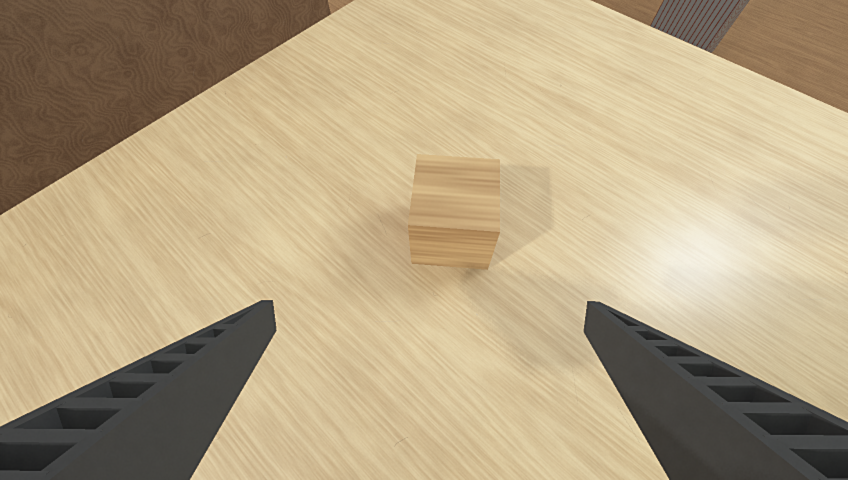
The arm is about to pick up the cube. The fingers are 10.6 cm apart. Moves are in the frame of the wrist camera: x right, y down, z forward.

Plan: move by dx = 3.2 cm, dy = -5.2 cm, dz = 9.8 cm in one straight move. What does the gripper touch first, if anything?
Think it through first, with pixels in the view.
Path of the gripper's tip: [429, 316] to [480, 196]
Height above the table: 8.7 cm to 2.4 cm
Nothing is in the way.
Answer: Nothing
